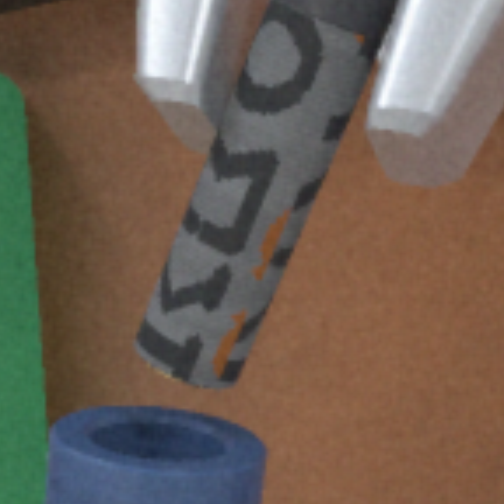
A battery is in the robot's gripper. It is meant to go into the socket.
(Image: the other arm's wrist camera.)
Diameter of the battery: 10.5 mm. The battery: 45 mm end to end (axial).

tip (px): [184, 364]
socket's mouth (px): [158, 436]
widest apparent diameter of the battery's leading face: 106 px
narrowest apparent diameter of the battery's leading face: 36 px
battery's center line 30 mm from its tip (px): [307, 65]
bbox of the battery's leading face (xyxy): [134, 339, 233, 391]
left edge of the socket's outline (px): [90, 429]
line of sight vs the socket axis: 73°
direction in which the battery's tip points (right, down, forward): [-0.34, 0.86, 0.38]
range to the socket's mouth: 13.8 cm
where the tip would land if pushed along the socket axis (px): [178, 422]
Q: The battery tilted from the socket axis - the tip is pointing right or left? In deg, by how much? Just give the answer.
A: left, 16°
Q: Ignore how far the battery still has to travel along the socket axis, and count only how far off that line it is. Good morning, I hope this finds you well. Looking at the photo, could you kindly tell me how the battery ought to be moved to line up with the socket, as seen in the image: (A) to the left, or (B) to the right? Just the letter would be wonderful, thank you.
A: A
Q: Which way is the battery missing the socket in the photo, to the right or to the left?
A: It's missing it to the right.
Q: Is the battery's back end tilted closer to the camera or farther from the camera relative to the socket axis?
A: closer
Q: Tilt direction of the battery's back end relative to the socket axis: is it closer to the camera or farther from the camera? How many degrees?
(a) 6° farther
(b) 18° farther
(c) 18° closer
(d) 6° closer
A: d
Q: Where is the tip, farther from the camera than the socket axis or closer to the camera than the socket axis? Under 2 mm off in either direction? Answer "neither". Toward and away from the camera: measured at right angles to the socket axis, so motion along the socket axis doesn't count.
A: farther
